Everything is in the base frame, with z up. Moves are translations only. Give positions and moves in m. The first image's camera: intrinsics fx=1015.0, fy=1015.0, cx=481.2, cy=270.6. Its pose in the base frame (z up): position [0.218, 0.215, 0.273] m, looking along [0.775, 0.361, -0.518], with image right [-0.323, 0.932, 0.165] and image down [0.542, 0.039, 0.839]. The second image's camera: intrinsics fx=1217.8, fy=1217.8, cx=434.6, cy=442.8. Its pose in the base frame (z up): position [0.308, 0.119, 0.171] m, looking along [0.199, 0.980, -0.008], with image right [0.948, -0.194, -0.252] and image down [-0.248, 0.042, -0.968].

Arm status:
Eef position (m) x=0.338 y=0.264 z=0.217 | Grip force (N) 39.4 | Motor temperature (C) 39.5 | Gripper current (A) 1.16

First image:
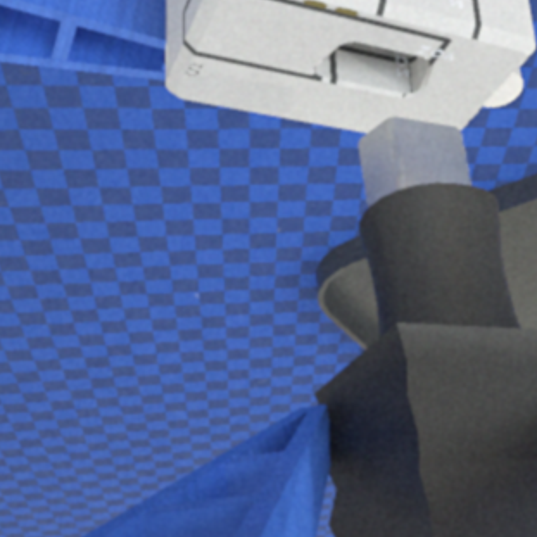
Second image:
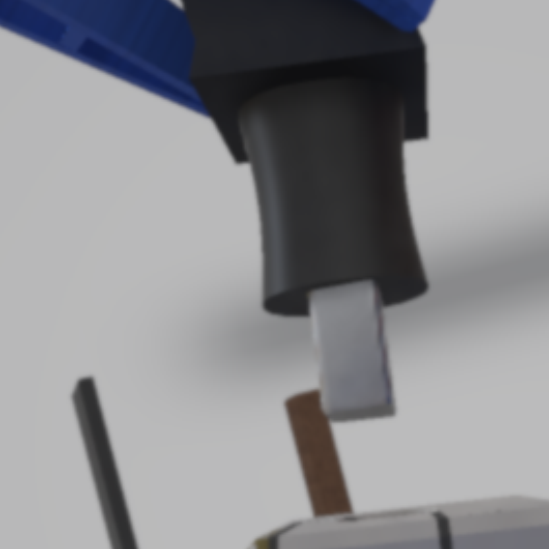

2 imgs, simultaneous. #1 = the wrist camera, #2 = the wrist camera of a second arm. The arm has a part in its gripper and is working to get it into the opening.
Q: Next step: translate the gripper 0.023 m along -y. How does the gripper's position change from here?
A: x=0.000 y=-0.023 z=0.000
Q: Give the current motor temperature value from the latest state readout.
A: 39.5 C
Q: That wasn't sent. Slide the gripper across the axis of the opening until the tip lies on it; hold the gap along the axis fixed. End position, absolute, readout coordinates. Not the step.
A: x=0.339 y=0.259 z=0.217
